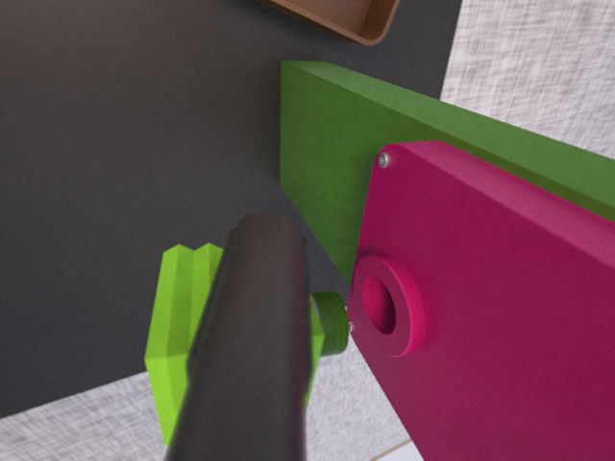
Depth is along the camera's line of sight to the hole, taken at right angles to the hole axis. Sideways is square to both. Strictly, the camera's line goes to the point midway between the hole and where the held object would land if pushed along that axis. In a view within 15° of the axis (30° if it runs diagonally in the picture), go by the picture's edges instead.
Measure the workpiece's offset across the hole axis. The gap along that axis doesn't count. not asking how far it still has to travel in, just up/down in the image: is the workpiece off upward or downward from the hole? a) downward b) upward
a
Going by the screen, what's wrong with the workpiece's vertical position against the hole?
It's low
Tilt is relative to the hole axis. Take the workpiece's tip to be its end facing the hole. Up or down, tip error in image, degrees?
Down 7.8°
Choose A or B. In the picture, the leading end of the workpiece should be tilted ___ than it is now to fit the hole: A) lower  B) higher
B
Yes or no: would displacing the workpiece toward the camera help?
No
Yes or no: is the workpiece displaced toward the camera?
Yes
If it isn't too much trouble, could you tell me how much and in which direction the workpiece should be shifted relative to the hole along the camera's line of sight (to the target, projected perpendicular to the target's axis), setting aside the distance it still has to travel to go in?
1 mm away from the camera
